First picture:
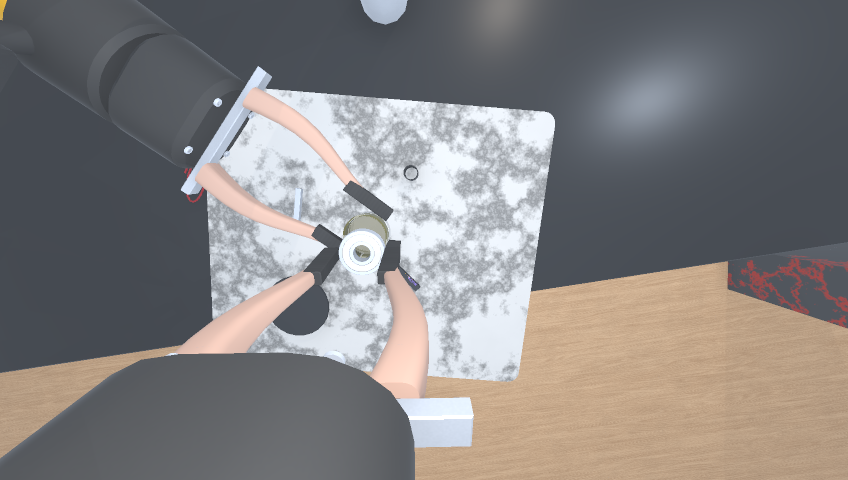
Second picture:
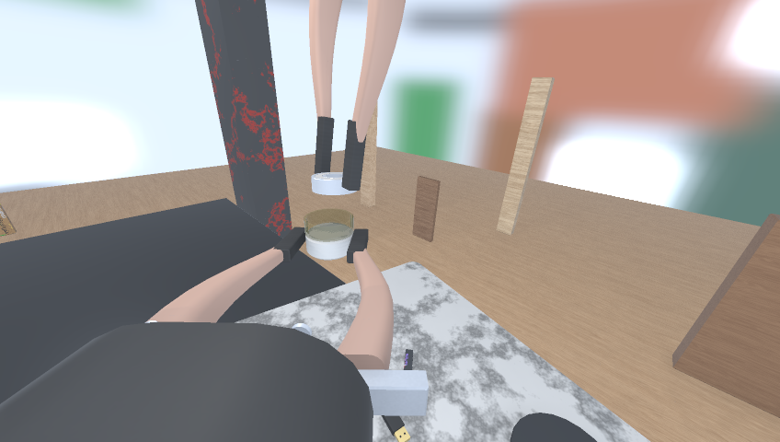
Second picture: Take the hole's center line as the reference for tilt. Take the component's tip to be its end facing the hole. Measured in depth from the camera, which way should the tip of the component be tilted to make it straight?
Away from the camera

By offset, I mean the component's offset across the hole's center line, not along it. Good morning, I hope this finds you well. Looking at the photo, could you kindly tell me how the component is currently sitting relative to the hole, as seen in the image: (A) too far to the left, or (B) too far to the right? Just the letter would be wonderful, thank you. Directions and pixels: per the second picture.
B

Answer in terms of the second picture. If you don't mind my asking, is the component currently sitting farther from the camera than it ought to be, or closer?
farther
